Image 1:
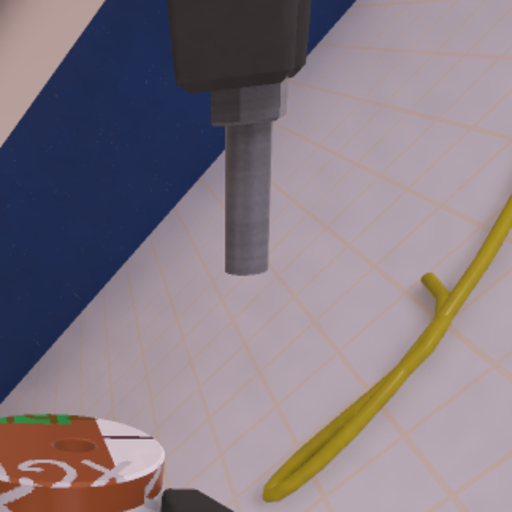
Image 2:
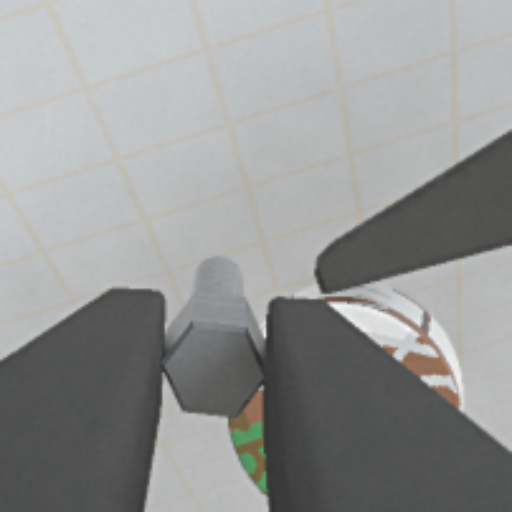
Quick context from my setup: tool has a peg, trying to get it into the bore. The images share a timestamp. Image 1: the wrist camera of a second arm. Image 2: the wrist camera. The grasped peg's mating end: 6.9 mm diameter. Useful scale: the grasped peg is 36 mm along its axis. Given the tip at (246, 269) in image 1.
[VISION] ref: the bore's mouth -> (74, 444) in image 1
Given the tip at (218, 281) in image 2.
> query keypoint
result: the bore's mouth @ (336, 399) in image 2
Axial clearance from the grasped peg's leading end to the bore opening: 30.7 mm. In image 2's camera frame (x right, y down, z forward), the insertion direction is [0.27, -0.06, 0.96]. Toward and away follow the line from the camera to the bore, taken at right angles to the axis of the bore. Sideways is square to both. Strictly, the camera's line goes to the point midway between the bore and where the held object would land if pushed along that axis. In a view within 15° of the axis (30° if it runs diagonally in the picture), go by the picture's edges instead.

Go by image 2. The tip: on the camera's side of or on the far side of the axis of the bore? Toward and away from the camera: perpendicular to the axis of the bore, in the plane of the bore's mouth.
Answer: camera's side
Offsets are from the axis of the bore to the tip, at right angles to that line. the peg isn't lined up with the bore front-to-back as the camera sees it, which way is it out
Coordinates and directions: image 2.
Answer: forward, toward the camera
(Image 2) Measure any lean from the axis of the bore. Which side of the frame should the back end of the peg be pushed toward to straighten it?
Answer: Left
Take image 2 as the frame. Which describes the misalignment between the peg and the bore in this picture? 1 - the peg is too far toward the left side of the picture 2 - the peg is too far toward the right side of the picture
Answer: 1
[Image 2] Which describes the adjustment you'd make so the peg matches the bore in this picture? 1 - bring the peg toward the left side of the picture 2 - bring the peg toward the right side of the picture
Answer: 2
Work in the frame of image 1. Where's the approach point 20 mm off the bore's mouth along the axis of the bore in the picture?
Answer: (78, 332)
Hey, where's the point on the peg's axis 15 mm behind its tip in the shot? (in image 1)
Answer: (247, 177)
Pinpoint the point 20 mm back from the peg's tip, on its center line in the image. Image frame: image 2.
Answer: (216, 326)
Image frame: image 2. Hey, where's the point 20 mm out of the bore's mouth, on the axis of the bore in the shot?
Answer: (321, 441)
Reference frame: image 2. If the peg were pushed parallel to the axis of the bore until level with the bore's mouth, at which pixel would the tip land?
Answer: (258, 244)
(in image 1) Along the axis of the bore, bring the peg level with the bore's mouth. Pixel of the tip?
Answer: (228, 442)
